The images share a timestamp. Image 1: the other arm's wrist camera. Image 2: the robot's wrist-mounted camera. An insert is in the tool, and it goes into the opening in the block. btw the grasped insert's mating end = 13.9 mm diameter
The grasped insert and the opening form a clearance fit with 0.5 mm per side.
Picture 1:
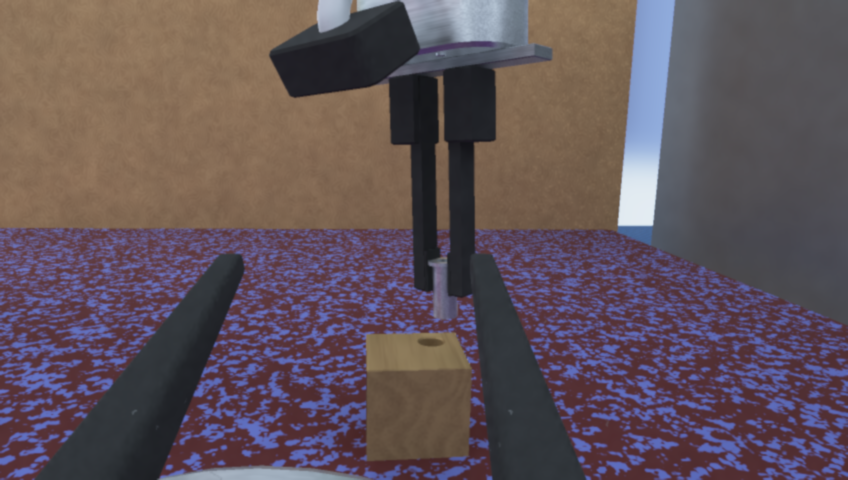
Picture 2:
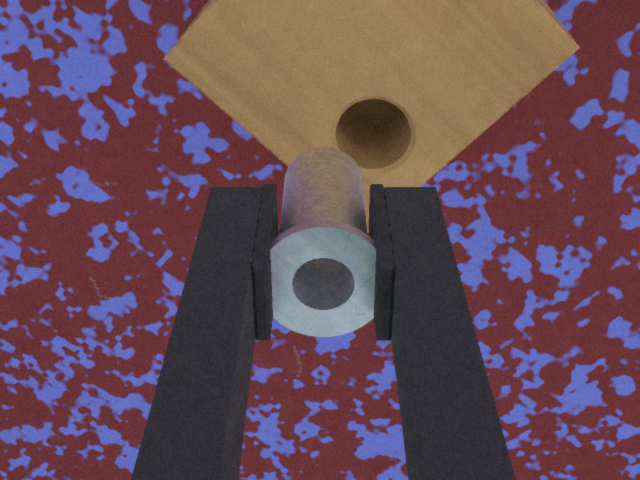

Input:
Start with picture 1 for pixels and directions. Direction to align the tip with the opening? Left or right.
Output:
Left
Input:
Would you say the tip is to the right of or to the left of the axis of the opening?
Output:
Right
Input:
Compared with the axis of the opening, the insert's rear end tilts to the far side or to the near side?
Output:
Far side
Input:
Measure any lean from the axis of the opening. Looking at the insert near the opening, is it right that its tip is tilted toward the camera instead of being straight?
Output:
Yes
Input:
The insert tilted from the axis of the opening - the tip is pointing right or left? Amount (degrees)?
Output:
3° right
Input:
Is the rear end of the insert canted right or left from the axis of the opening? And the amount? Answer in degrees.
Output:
3° left
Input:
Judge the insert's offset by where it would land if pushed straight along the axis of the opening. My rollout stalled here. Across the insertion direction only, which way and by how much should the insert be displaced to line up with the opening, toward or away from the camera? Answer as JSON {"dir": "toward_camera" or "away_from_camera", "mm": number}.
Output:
{"dir": "away_from_camera", "mm": 4.0}
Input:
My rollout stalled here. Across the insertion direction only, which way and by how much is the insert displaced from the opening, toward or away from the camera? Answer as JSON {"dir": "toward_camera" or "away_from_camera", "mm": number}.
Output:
{"dir": "toward_camera", "mm": 4.0}
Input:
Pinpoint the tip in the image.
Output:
(445, 316)
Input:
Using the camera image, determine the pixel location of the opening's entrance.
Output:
(431, 341)
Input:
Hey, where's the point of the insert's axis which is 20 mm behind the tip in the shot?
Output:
(444, 282)
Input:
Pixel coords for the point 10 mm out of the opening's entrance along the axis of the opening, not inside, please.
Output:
(431, 325)
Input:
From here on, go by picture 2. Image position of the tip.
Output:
(323, 182)
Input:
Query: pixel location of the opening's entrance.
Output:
(373, 136)
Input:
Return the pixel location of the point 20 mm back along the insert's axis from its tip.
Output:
(323, 239)
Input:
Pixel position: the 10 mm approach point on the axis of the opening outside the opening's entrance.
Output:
(372, 157)
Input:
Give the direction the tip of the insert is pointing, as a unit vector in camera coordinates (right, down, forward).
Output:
[0.00, -0.50, 0.86]
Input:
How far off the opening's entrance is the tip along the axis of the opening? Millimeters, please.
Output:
17.3 mm
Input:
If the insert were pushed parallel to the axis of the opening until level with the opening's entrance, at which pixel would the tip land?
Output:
(328, 144)
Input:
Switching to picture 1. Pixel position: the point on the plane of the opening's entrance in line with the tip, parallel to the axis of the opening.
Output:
(444, 344)
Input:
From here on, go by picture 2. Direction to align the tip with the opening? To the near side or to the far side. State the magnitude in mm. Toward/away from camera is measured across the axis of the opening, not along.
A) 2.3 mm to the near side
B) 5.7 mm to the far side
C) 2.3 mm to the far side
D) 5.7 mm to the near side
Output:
A
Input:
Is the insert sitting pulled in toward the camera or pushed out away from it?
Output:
Pushed out away from the camera, 2.3 mm.
